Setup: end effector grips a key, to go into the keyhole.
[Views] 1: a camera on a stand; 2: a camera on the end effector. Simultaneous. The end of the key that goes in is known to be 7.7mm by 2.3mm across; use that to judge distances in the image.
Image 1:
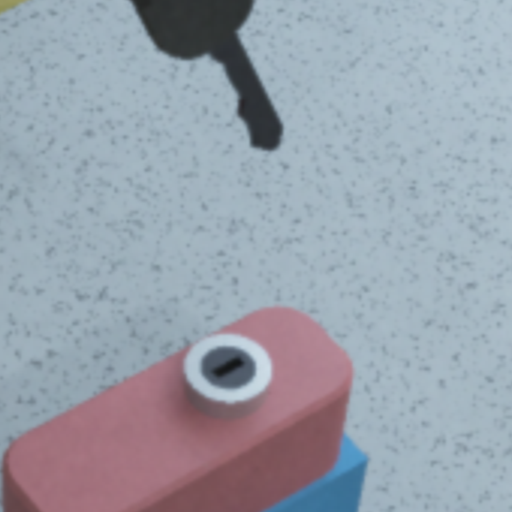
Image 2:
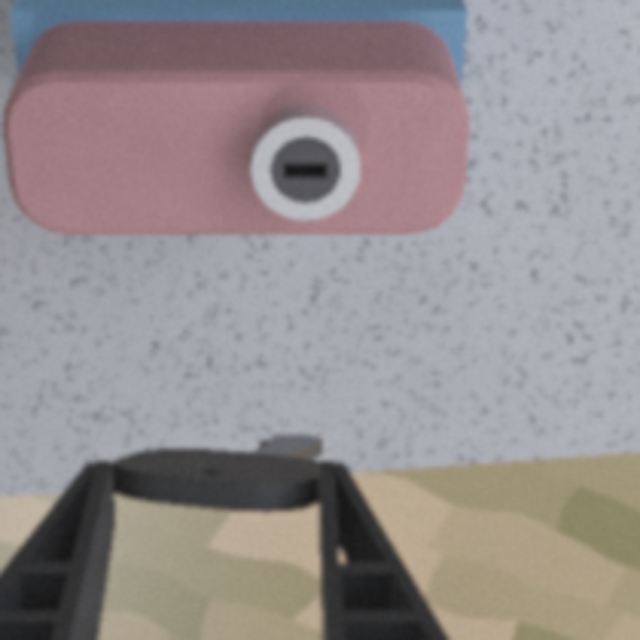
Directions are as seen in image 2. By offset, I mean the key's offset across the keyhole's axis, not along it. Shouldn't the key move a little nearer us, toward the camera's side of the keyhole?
Yes
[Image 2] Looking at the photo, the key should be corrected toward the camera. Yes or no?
Yes
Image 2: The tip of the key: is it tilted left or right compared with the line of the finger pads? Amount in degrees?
15 degrees right
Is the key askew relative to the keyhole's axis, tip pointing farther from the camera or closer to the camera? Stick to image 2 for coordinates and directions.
Farther
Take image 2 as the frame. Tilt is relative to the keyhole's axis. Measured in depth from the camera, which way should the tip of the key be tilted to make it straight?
Toward the camera
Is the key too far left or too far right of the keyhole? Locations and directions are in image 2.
left
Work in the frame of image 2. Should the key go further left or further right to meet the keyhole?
right
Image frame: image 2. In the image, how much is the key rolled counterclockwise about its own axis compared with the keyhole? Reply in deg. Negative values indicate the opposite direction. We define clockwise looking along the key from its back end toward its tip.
0
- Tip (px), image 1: (273, 147)
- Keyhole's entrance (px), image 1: (228, 367)
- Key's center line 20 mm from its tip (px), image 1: (233, 70)
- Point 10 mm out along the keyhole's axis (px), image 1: (231, 340)
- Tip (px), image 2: (302, 442)
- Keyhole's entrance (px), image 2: (305, 170)
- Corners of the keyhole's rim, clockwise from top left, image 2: (283, 162), (327, 162), (327, 177), (283, 177)
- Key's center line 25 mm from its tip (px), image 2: (255, 463)
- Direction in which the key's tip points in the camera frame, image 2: [0.25, -0.12, 0.96]
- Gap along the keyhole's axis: 81 mm
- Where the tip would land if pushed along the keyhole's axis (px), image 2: (298, 210)
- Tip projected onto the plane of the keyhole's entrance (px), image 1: (244, 392)
